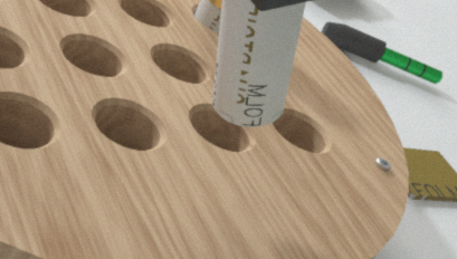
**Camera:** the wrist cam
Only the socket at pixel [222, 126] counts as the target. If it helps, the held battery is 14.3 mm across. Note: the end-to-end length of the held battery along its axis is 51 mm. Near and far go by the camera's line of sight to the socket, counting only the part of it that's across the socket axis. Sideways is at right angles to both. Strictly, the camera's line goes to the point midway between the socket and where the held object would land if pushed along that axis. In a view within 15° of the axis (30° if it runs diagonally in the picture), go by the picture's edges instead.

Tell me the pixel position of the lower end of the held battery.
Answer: (247, 103)
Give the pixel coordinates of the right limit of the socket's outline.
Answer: (250, 142)
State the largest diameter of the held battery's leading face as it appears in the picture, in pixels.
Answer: 71 px
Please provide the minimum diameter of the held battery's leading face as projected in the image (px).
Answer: 47 px
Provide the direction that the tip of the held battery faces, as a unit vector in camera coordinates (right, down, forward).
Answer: [0.00, 0.68, 0.73]
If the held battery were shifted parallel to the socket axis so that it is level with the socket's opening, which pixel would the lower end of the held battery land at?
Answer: (212, 164)
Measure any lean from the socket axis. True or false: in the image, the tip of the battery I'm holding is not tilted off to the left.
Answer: True
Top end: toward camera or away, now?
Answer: toward
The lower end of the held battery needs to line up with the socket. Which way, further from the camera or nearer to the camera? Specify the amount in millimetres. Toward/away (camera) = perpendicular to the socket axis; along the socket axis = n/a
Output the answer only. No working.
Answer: further, 15.5 mm
